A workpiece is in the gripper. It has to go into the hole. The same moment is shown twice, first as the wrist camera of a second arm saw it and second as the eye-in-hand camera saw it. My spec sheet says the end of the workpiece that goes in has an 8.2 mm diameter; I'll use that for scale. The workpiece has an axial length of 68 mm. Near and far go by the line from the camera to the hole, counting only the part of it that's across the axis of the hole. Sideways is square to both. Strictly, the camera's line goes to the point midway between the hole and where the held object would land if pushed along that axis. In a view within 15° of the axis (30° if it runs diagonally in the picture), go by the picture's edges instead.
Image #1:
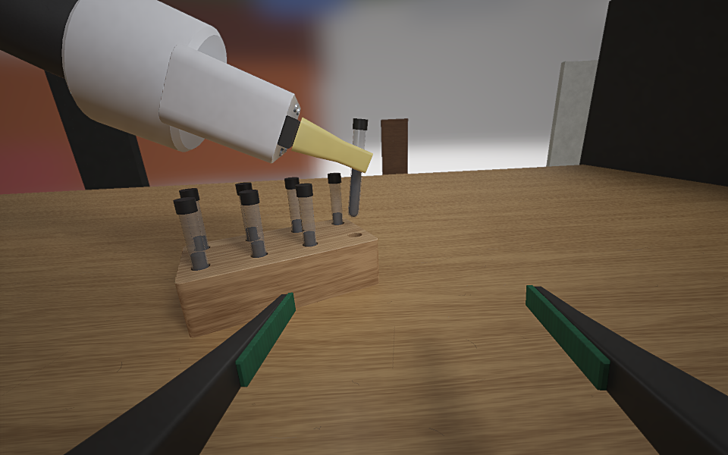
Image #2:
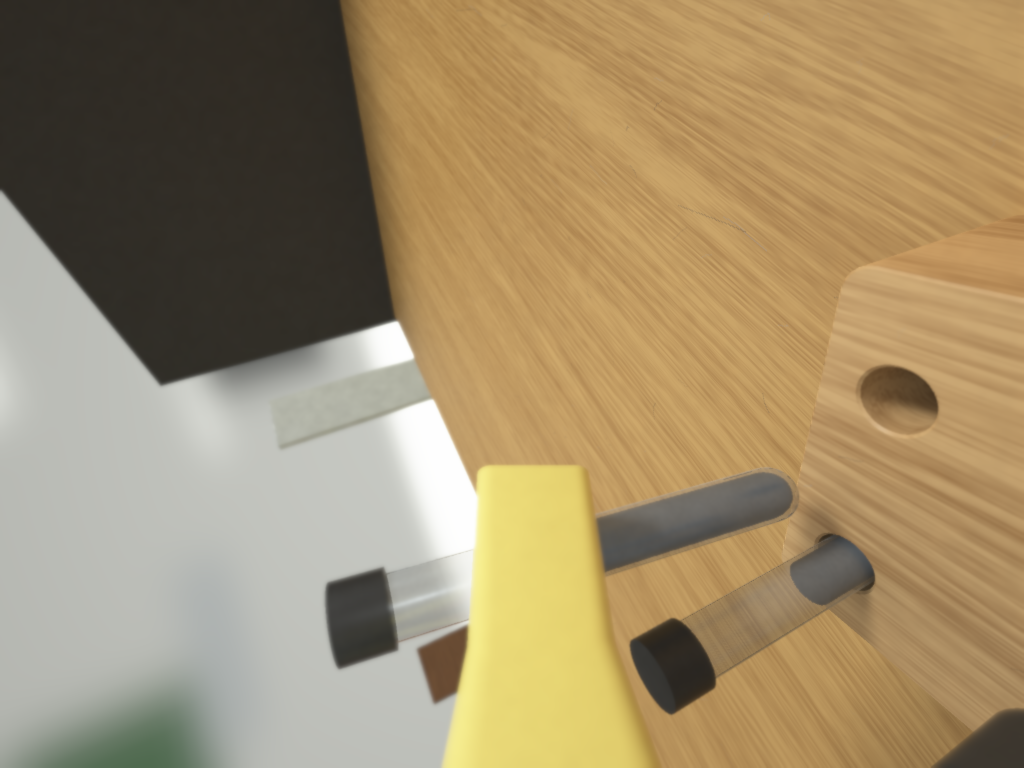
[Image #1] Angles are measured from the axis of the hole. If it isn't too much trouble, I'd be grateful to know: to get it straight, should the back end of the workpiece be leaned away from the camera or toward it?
Away
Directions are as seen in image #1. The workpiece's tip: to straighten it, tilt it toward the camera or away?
Toward, by 1.5°.
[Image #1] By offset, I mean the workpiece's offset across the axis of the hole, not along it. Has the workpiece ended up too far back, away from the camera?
Yes
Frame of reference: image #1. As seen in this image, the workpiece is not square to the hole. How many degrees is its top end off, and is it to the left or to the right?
7.4 degrees, to the right
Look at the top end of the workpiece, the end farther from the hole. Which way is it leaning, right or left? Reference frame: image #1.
Right
